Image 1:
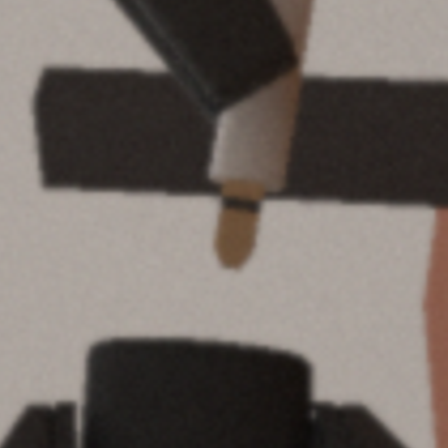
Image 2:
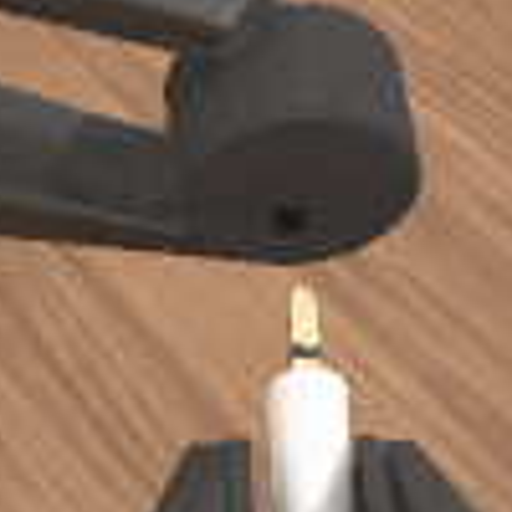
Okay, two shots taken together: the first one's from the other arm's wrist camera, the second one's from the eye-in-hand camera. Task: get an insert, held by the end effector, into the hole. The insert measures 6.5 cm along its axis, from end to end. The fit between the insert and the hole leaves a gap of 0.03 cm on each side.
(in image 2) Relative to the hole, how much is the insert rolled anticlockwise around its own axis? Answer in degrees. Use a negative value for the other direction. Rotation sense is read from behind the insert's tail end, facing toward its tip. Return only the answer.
0

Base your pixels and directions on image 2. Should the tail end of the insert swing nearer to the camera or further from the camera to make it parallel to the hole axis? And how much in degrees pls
Nearer, 7 degrees

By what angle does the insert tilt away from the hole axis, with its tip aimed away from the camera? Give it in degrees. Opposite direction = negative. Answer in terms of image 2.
-7

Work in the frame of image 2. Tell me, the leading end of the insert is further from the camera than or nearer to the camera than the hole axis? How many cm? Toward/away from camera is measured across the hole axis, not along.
Nearer, 0.15 cm
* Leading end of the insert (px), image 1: [230, 268]
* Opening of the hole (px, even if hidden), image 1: [239, 354]
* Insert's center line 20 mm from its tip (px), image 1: [258, 110]
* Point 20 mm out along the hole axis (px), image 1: [247, 190]
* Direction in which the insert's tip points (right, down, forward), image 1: [-0.19, 0.96, -0.21]
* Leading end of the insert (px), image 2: [301, 292]
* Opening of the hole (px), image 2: [289, 223]
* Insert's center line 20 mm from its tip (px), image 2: [311, 478]
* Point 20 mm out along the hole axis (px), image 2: [311, 382]
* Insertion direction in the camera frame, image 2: [-0.06, -0.75, 0.66]
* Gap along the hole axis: 1.02 cm
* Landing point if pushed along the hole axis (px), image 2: [290, 214]
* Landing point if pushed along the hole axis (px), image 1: [225, 353]
